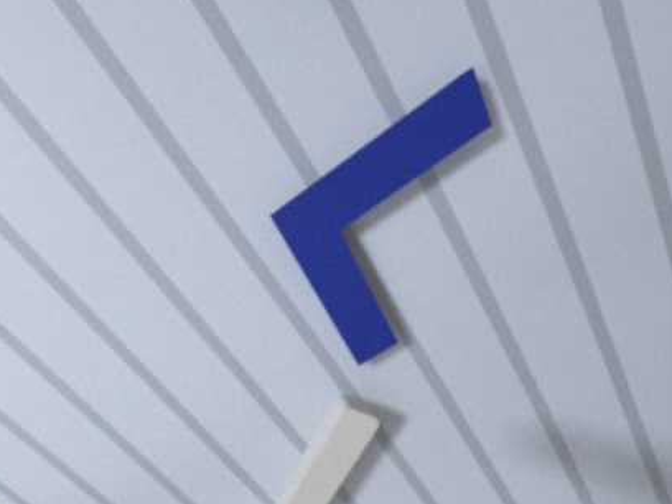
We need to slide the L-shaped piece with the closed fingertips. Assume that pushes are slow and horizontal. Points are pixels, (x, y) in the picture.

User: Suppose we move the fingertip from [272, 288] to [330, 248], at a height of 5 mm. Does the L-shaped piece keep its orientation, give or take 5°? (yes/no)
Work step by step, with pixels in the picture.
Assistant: In the picture, it goes mostly right.
The center of mass is at [362, 228].
The push's line passes through the center of mass.
Pushing right, through the center of mass, slides it with almost no turn.
Answer: yes
